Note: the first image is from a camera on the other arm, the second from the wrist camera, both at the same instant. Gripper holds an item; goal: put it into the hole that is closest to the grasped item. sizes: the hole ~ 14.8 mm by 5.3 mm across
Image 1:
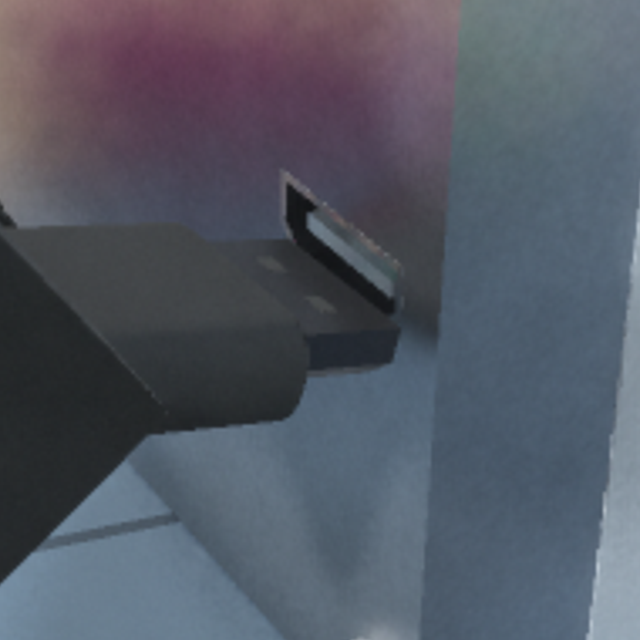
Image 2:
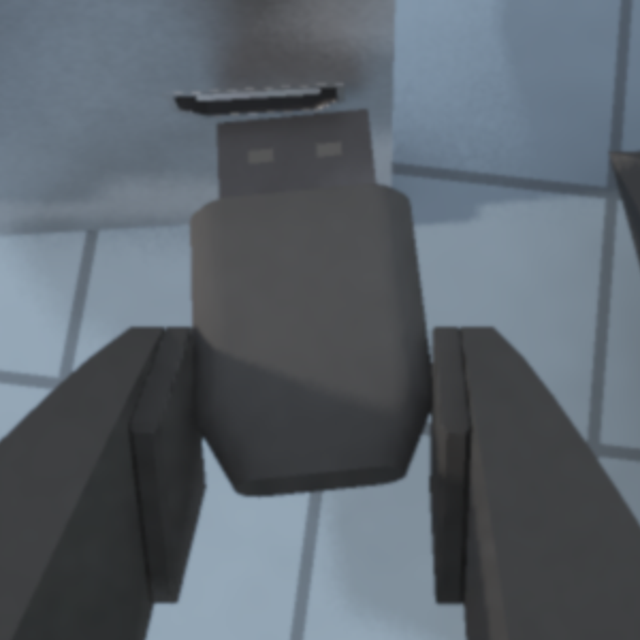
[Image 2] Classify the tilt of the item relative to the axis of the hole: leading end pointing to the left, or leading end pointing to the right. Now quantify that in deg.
1.1° left
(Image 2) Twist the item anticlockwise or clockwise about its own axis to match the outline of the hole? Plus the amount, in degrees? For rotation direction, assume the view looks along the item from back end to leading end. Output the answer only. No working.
0.1° clockwise
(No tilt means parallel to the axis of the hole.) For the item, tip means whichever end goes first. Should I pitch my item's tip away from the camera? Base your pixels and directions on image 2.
No.
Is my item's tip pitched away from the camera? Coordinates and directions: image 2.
Yes.
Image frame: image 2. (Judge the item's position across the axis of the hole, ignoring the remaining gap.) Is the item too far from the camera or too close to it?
Too far from the camera, by 1.9 mm.
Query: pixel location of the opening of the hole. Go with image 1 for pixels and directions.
(339, 257)
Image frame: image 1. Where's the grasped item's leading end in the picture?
(338, 310)
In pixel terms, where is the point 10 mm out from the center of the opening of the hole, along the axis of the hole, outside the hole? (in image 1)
(213, 292)
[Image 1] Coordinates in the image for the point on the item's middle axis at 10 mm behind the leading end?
(217, 318)
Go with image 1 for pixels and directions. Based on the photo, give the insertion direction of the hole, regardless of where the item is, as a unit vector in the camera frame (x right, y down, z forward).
[0.84, -0.24, 0.49]
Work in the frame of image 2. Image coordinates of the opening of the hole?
(257, 102)
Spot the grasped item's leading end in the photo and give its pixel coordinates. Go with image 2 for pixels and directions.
(294, 127)
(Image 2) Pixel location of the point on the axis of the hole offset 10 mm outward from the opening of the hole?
(261, 206)
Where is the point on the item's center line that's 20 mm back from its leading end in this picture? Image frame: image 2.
(308, 321)
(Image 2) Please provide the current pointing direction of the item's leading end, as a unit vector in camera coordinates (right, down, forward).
[-0.10, -0.88, 0.46]
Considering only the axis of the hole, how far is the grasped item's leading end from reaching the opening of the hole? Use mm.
1.9 mm
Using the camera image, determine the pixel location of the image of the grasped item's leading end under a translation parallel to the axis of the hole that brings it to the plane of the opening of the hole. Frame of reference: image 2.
(293, 108)
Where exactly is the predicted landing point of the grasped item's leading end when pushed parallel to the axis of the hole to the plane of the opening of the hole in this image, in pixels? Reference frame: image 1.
(361, 303)
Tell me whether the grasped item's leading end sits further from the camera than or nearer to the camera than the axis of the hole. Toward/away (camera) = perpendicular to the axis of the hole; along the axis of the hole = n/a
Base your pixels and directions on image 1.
nearer
